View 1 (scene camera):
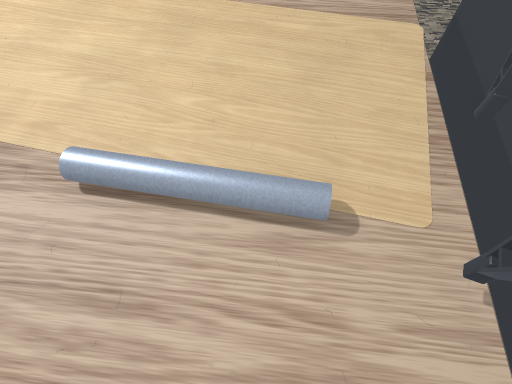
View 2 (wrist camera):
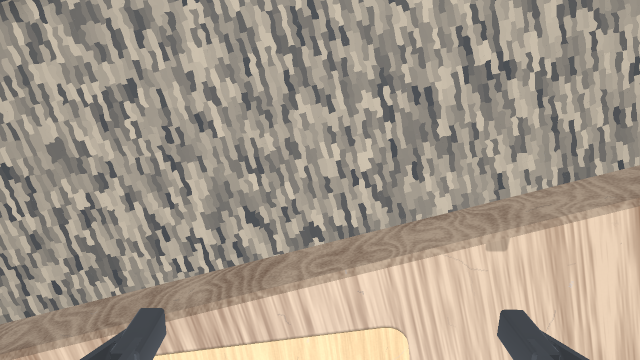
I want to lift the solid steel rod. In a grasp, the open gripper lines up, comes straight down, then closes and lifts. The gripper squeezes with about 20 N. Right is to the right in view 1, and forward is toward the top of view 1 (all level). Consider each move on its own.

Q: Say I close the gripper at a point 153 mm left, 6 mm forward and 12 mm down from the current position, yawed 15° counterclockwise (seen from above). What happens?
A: It's held firmly, and lifts cleanly.

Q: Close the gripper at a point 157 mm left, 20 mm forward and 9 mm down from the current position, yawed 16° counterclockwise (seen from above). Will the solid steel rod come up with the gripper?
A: Yes.

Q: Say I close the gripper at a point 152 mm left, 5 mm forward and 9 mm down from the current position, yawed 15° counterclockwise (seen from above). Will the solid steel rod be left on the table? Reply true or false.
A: false

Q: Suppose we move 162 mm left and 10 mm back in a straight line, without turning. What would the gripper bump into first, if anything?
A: Nothing

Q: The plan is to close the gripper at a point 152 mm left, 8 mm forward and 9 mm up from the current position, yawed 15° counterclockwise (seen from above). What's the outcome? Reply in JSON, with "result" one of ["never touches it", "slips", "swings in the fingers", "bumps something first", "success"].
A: {"result": "never touches it"}

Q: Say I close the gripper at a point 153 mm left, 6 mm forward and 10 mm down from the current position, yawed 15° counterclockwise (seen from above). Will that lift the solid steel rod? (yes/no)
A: yes

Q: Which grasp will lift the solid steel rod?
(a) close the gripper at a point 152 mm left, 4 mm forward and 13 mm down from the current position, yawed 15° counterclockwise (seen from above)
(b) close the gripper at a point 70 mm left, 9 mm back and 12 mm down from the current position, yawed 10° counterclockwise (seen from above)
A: (a)

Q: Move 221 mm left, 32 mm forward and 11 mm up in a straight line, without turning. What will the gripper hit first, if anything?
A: Nothing

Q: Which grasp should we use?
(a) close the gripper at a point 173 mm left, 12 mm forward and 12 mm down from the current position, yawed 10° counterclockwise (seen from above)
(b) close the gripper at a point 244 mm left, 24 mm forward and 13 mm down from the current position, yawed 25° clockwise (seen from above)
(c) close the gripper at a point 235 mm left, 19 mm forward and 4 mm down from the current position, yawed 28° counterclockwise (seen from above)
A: (a)
